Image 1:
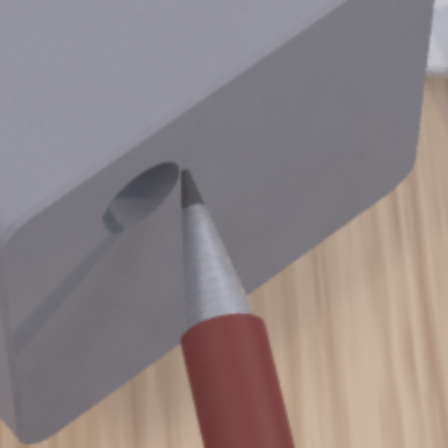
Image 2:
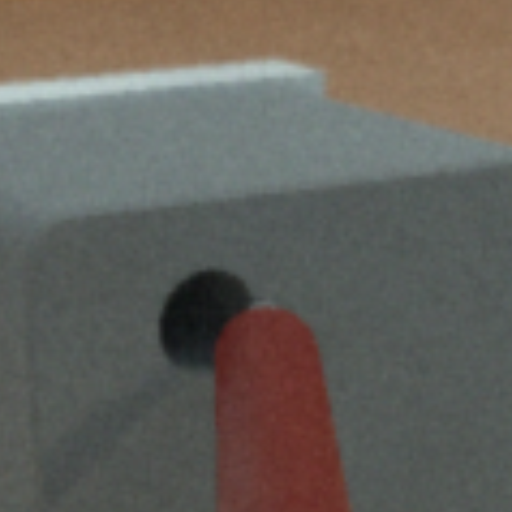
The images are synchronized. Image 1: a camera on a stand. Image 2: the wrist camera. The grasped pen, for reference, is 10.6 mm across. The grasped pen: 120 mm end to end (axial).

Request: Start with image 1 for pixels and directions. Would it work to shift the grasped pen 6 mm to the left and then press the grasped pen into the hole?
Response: No. Tilt the grasped pen's rear end 25 degrees to the right and 9 degrees further from the camera, pivoting on its leading end. Then make that move, and slide it straight in.
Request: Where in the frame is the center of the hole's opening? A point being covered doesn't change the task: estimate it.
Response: x=140, y=197
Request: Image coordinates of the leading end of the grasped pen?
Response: x=184, y=171
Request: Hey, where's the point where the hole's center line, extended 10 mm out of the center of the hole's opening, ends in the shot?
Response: x=190, y=253
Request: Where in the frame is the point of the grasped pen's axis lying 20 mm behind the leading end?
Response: x=217, y=312
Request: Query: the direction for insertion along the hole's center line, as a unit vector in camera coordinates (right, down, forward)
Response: [-0.62, -0.67, 0.40]
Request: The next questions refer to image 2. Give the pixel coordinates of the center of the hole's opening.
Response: x=208, y=323
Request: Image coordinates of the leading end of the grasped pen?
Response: x=260, y=301
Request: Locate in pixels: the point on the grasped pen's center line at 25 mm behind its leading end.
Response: x=267, y=362
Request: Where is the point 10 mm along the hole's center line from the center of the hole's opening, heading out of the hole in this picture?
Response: x=250, y=344
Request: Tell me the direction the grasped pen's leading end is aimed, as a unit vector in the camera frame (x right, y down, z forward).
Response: [0.01, -0.35, 0.94]
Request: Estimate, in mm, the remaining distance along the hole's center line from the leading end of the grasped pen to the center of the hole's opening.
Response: 1 mm
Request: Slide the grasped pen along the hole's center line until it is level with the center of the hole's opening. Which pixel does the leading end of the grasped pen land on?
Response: x=255, y=299
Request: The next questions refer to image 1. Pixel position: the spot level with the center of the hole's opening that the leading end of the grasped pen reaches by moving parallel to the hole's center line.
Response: x=178, y=163
